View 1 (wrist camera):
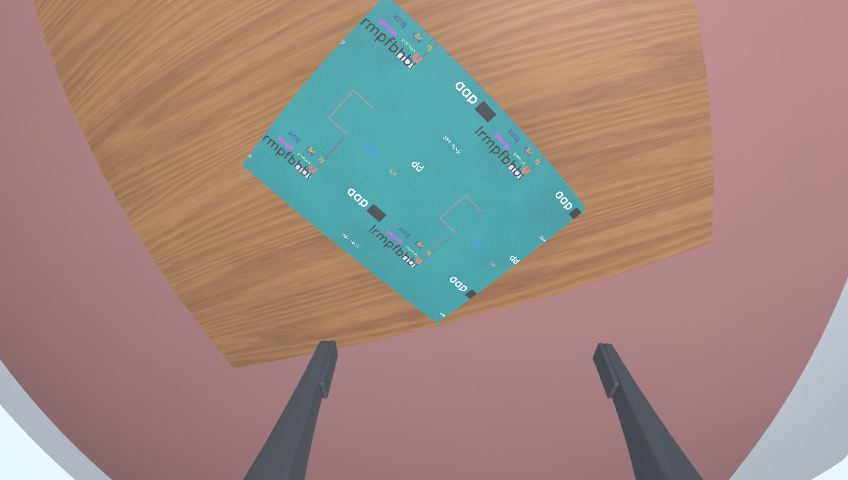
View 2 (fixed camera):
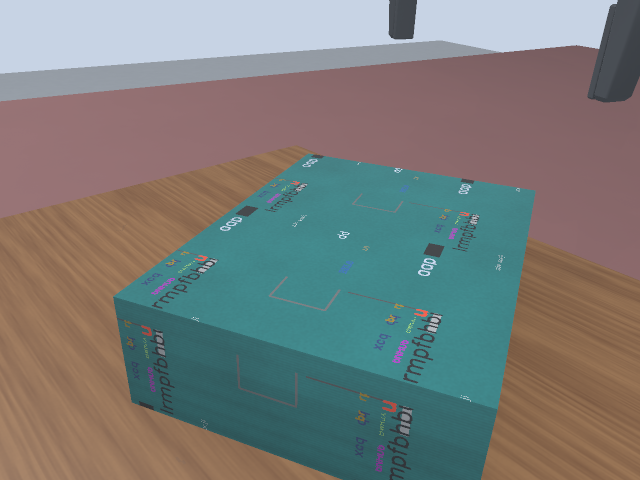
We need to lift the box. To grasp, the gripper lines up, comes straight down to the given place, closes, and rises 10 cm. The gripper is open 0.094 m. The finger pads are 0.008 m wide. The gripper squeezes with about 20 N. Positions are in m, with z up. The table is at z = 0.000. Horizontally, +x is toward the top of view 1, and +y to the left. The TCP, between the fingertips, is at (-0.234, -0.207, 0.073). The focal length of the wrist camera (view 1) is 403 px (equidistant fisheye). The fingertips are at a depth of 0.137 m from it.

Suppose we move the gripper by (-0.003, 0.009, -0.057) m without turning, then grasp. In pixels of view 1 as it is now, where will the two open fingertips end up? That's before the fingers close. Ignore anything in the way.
(343, 265) and (540, 270)

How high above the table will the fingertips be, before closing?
0.016 m

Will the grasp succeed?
No.
